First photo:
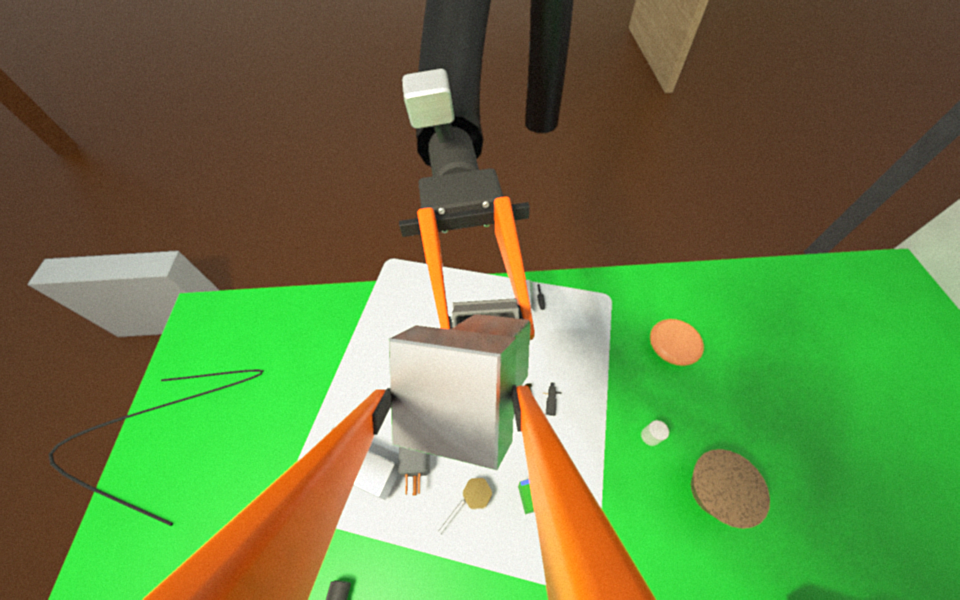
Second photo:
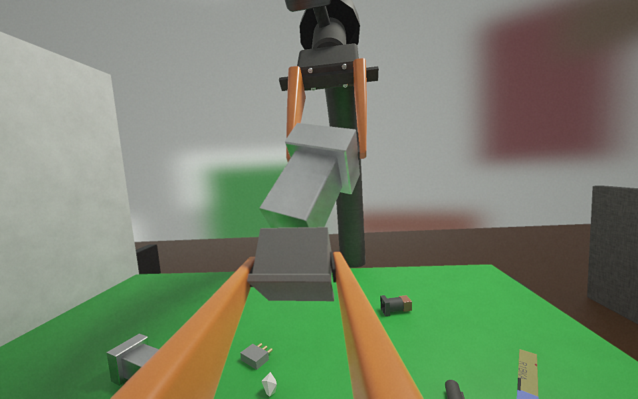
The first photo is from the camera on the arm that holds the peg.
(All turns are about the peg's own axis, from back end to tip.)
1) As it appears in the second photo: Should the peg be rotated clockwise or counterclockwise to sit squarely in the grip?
Clockwise

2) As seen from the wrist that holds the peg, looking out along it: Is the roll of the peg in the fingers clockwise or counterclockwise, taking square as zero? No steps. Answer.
Clockwise
